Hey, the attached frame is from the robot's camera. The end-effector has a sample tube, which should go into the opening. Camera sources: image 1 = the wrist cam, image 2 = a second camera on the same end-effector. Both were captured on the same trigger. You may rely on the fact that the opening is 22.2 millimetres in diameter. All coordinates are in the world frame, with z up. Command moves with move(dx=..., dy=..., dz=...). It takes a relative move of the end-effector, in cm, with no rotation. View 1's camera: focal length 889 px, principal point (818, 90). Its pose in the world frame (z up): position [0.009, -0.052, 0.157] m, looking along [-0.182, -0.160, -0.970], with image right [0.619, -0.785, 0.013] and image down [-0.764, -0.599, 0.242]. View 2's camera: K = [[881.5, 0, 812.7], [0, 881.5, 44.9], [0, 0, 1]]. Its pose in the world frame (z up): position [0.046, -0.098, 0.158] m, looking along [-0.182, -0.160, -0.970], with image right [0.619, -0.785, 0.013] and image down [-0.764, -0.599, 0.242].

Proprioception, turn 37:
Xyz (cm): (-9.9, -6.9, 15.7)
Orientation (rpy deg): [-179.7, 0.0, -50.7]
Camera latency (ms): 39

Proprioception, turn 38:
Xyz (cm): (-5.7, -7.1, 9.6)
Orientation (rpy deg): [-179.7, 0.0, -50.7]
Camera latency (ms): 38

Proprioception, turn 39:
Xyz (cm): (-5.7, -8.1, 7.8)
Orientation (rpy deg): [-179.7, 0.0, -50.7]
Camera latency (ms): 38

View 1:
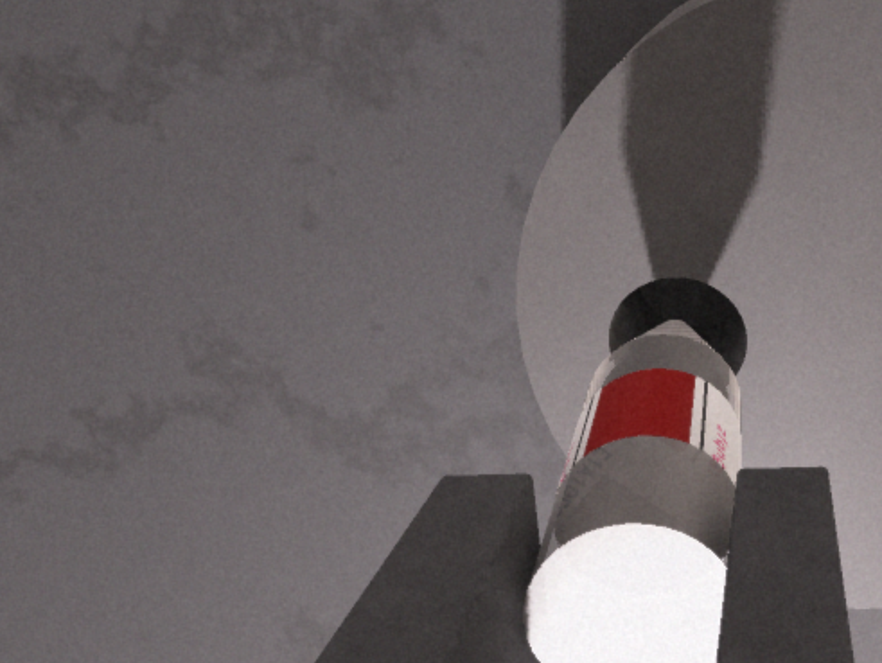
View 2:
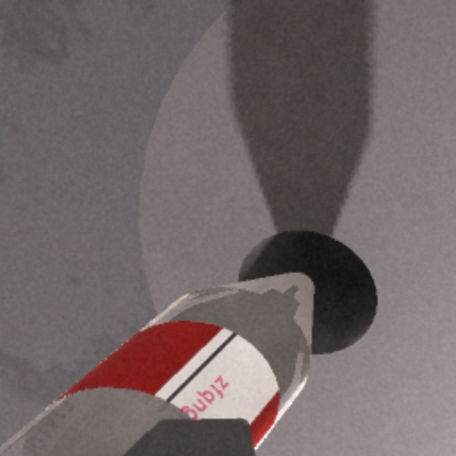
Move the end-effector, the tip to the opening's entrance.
move(dx=-0.2, dy=-0.2, dz=-0.2)
